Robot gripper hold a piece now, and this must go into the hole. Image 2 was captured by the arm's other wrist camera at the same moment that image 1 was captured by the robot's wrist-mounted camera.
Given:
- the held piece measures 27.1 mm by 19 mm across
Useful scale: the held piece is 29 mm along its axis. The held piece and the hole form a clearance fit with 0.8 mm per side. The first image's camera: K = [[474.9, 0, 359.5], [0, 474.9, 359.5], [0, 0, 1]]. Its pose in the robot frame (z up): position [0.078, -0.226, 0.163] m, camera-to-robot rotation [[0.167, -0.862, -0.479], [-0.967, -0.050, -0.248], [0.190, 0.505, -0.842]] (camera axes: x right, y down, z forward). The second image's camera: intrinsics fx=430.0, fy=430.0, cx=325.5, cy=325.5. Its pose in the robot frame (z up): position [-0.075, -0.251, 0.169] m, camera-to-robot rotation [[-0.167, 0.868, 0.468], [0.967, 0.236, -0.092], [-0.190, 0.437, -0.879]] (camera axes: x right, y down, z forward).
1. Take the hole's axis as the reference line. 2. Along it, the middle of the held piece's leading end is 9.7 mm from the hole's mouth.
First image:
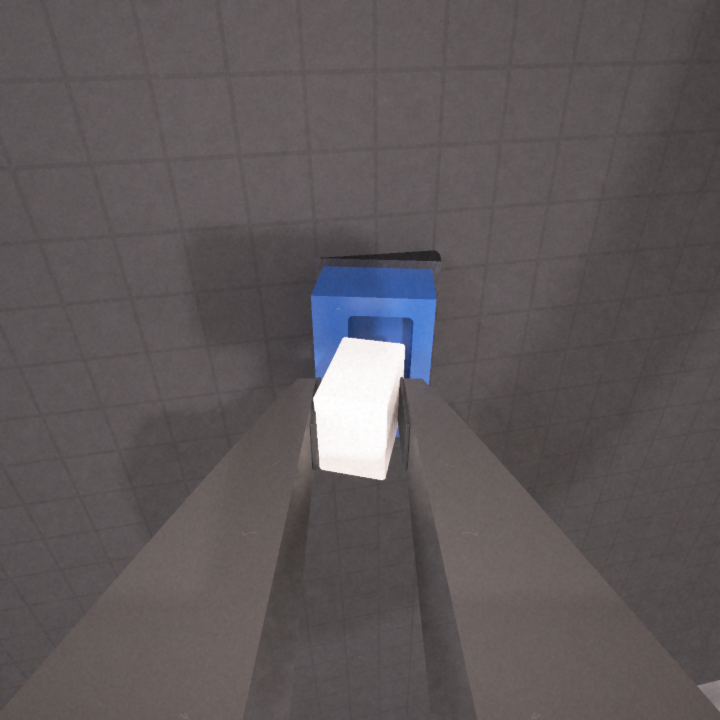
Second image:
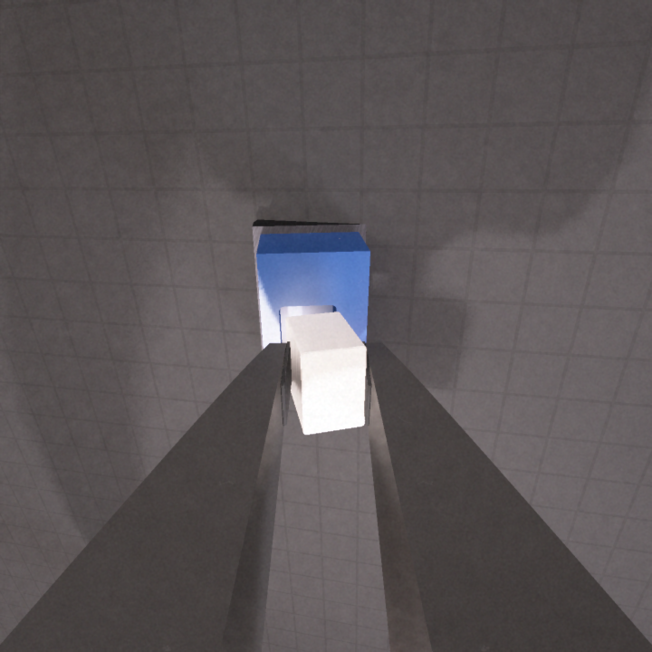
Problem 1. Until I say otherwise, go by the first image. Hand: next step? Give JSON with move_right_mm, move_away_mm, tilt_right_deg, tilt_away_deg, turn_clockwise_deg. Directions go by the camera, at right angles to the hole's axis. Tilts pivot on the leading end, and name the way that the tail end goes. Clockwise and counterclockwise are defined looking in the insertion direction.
{"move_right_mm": 1.4, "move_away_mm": -1.8, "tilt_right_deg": 8, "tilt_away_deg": -5, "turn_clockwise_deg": 0}

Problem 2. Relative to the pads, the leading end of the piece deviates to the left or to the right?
right

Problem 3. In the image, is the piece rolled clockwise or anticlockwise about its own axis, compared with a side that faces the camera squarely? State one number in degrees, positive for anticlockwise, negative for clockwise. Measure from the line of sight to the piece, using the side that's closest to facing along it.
15.2
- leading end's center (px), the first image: (373, 376)
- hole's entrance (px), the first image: (379, 356)
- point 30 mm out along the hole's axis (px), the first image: (374, 411)
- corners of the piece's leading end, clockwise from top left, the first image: (342, 336), (405, 343), (401, 413), (345, 405)
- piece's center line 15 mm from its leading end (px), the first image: (362, 407)
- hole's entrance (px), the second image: (308, 341)
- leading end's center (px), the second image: (314, 350)
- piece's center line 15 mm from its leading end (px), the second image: (323, 369)
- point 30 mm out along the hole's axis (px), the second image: (313, 387)
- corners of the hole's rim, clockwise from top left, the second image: (278, 306), (336, 304), (335, 372), (282, 375)
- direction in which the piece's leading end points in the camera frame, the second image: [-0.23, -0.37, 0.90]
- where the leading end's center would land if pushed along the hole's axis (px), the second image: (312, 337)
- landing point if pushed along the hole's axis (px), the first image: (374, 360)

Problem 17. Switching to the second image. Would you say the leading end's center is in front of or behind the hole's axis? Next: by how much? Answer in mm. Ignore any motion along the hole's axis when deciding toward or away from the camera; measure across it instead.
in front, 2 mm

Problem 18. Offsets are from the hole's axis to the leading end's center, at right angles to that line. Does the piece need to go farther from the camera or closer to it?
Farther from the camera, by 2 mm.

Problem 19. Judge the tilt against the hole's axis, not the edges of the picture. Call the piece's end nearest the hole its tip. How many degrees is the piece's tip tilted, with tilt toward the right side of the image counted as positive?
-8.8°

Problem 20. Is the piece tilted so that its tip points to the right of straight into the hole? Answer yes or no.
no
